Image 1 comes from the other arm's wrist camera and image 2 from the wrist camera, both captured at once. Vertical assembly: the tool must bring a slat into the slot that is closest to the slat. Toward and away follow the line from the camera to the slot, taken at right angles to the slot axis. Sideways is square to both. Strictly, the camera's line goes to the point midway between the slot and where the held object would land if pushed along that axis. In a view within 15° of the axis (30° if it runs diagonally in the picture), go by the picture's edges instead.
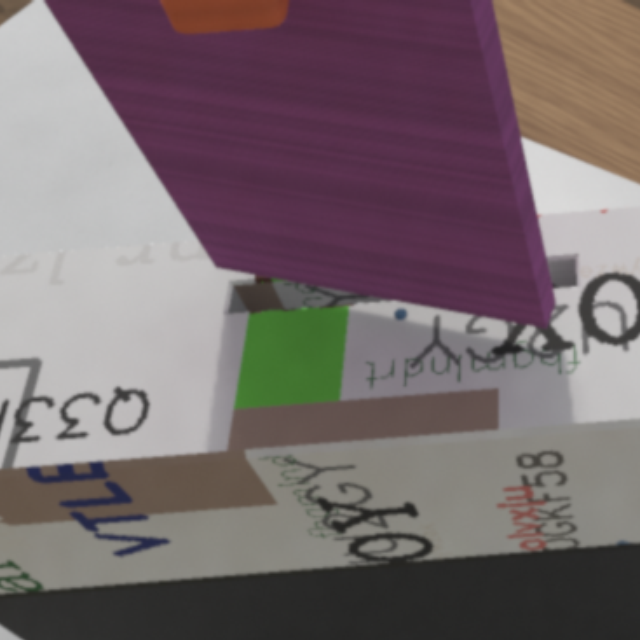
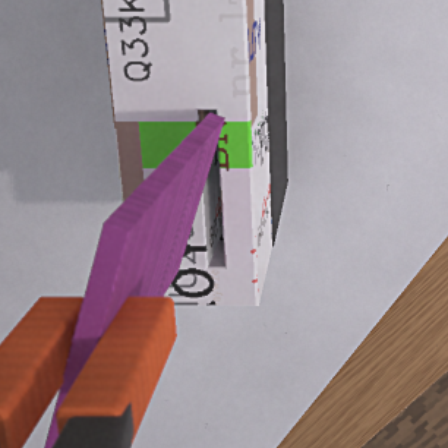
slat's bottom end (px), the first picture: (382, 285)
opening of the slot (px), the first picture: (403, 283)
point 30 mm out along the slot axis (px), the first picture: (352, 140)
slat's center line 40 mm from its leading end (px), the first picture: (293, 81)
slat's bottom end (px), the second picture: (194, 193)
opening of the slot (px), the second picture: (211, 192)
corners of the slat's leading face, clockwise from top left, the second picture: (210, 112), (225, 117), (179, 269), (164, 264)
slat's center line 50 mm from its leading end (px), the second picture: (128, 286)
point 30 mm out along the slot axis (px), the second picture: (186, 240)
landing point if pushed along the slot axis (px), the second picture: (198, 187)
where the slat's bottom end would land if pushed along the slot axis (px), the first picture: (390, 305)
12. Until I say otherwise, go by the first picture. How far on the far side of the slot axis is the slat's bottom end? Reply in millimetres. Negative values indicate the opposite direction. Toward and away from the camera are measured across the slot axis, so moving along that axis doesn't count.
-3.5
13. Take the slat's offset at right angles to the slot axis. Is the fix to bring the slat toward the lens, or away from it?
Away from the lens, 3.5 mm.
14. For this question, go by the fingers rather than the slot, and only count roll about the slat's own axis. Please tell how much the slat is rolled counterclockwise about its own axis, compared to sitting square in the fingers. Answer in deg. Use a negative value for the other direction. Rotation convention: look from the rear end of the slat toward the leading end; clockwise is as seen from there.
-19
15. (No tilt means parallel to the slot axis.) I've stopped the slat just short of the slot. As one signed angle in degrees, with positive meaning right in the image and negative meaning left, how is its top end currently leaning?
-2°
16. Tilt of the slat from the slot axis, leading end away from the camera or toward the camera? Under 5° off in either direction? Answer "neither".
neither
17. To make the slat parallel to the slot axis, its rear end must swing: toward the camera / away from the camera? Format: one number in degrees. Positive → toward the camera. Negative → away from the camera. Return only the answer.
-1
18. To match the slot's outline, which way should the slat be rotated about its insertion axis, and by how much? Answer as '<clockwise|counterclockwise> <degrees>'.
counterclockwise 19
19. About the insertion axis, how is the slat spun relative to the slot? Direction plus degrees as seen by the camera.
CW 19°
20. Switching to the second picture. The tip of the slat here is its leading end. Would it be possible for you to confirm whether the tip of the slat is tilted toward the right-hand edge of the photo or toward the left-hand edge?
It is tilted toward the right-hand edge.
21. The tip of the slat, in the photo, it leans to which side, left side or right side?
right
